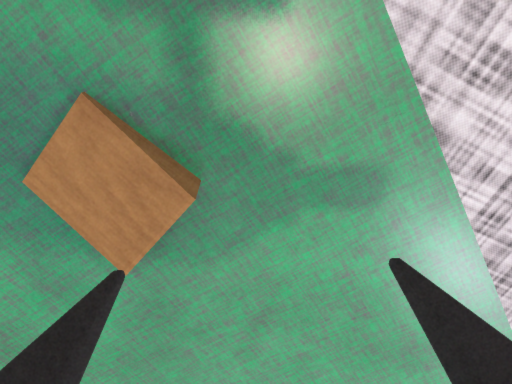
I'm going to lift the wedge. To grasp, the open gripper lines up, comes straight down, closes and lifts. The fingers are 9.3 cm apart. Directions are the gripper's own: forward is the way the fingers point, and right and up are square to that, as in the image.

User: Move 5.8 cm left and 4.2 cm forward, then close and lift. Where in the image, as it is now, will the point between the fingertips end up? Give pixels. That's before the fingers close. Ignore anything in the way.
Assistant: (129, 214)

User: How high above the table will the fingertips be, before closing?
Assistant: 1.7 cm

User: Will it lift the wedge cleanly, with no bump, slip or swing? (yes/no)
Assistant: no

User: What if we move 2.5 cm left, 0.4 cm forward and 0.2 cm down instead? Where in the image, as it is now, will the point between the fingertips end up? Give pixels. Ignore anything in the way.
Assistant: (190, 268)
